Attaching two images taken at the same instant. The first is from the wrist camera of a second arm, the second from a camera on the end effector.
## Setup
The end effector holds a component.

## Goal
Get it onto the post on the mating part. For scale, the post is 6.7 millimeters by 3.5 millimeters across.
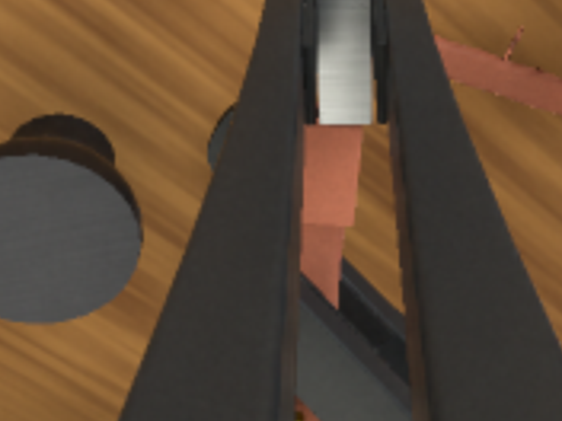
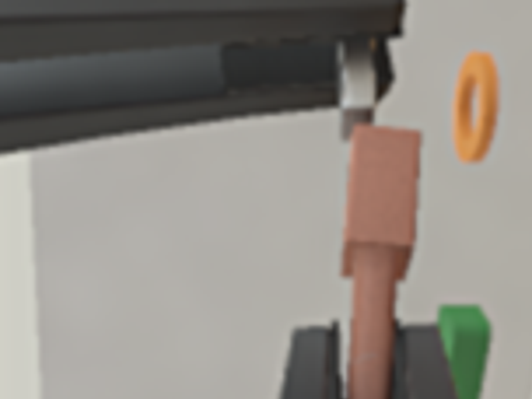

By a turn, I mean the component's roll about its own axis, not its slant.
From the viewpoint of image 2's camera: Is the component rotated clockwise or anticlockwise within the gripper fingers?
Clockwise
